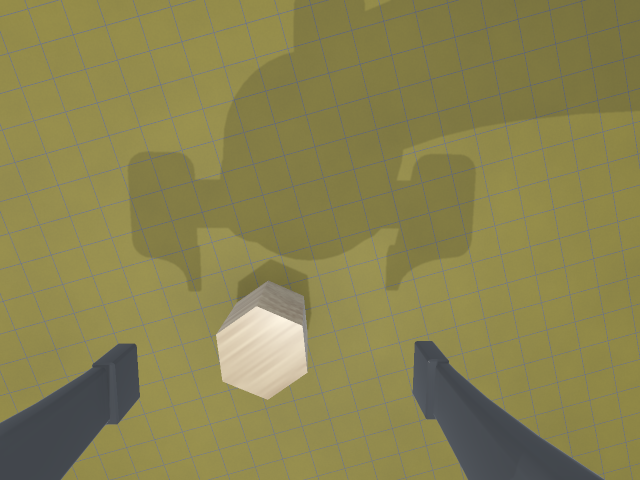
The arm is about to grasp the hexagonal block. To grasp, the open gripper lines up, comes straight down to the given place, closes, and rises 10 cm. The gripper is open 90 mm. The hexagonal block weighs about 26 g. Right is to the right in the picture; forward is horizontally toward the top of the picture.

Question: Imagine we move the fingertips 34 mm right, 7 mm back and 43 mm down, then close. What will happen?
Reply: A finger hits the hexagonal block on the way in.

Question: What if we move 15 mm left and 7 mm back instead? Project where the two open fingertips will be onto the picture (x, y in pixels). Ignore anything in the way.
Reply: (95, 392) and (369, 388)

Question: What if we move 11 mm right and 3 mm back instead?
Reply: (173, 377) and (445, 374)
